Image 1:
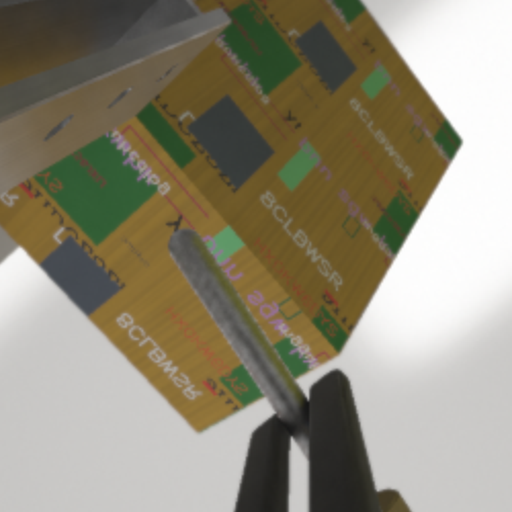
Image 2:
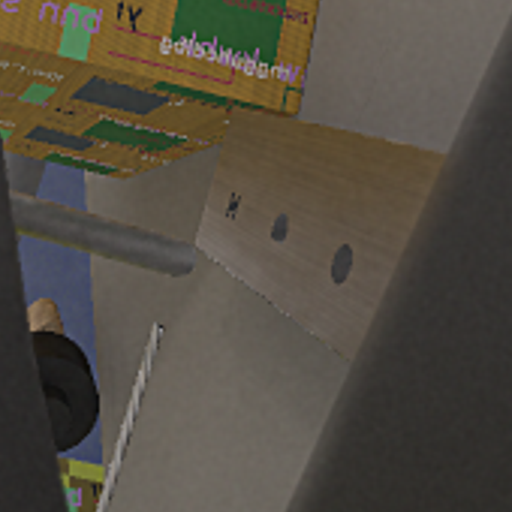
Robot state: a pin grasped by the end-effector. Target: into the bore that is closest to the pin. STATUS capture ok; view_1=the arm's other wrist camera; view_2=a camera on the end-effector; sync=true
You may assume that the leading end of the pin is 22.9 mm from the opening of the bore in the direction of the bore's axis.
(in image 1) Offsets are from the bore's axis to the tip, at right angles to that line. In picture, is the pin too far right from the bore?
Yes

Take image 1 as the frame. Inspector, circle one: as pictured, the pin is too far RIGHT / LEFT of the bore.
Right

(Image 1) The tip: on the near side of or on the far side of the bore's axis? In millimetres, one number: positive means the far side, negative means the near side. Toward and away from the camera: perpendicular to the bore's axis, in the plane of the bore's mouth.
-4.2

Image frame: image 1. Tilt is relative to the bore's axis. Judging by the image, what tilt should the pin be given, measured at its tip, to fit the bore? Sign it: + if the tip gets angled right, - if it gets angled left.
-8.1°

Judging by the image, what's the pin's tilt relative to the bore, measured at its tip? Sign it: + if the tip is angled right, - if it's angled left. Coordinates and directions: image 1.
8.1°

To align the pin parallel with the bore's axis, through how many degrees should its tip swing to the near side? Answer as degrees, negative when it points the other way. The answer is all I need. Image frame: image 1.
+7.4

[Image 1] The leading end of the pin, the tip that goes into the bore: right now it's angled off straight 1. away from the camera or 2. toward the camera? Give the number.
1

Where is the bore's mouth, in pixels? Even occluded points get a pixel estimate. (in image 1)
(58, 127)

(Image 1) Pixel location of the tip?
(176, 231)

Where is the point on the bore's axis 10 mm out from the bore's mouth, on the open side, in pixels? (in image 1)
(104, 179)

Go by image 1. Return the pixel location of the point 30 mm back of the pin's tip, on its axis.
(282, 391)

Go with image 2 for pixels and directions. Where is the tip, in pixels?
(193, 262)

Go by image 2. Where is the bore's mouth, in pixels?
(341, 264)

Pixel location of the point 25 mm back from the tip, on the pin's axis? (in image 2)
(39, 218)

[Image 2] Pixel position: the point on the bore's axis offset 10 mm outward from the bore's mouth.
(279, 249)

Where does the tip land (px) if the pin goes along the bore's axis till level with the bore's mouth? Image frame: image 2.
(339, 296)

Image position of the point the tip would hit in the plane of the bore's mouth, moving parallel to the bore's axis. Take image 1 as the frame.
(70, 111)
